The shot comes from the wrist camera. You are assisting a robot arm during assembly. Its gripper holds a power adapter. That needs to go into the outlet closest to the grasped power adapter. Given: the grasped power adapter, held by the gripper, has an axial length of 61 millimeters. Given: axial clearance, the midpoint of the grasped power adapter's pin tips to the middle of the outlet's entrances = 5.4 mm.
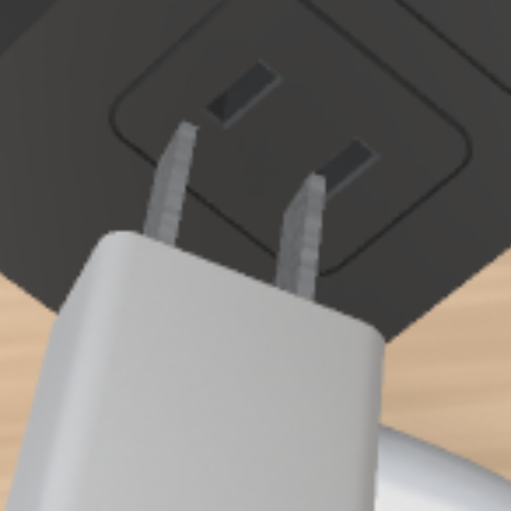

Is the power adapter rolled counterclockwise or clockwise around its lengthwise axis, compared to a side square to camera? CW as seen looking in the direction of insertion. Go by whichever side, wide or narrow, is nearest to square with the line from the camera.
Clockwise
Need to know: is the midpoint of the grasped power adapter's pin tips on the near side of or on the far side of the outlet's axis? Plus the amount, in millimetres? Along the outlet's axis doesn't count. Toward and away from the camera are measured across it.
0.4 mm to the near side
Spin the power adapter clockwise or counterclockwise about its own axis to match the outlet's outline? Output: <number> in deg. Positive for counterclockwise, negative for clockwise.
-20
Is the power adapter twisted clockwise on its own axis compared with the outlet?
No
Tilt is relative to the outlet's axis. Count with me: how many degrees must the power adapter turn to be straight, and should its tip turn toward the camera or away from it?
9 degrees, away from the camera.
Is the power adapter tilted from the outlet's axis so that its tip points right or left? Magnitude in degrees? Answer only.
7° right
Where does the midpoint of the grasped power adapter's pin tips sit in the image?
(241, 167)
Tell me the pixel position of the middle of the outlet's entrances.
(290, 133)
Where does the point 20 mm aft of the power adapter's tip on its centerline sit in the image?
(212, 351)
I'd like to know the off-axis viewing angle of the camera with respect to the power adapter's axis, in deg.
48
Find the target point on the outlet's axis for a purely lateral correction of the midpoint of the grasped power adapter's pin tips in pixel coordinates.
(292, 170)
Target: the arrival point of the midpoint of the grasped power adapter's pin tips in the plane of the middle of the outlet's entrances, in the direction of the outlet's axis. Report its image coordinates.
(241, 130)
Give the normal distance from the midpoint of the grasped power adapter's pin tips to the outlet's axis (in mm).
4.6
